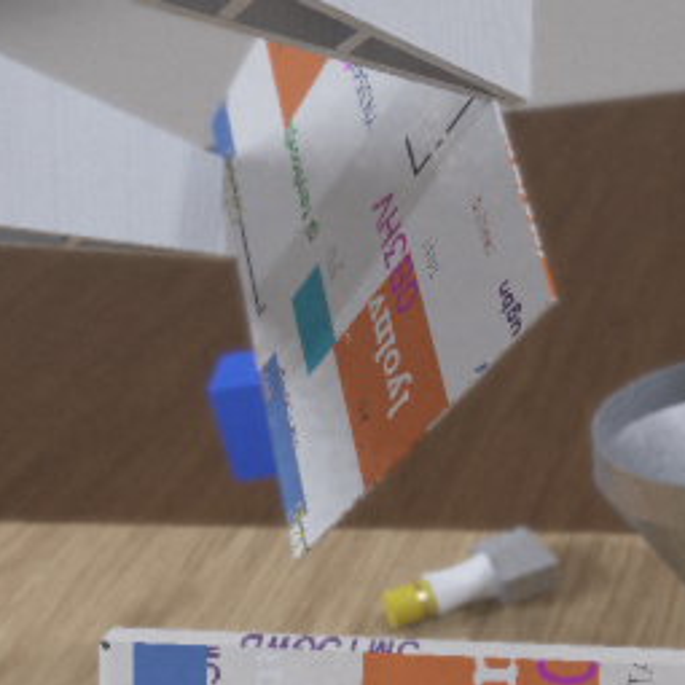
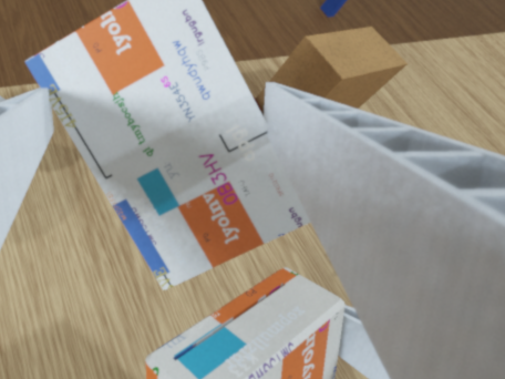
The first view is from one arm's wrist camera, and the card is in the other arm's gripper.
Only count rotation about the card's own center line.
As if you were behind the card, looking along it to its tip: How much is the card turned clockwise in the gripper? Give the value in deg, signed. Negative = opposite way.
+2

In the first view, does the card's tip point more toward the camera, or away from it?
toward
